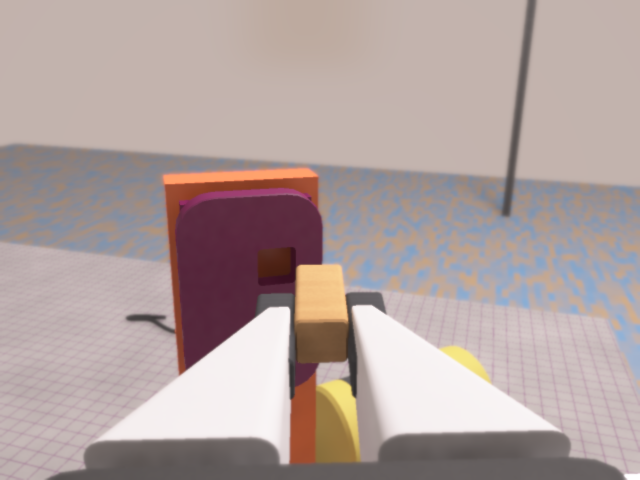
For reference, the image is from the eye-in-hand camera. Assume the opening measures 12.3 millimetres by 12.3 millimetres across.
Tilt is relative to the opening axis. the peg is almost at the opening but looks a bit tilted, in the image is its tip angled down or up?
its tip is angled up.

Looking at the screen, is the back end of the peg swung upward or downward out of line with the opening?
downward

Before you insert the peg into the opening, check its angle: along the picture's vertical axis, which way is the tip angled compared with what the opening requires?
Up

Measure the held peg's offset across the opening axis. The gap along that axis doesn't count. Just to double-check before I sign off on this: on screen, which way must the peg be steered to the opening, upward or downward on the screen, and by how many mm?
Downward, 5 mm

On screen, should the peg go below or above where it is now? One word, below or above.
below

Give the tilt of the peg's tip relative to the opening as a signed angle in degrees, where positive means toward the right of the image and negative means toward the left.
+15°

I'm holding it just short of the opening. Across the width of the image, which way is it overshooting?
To the right.
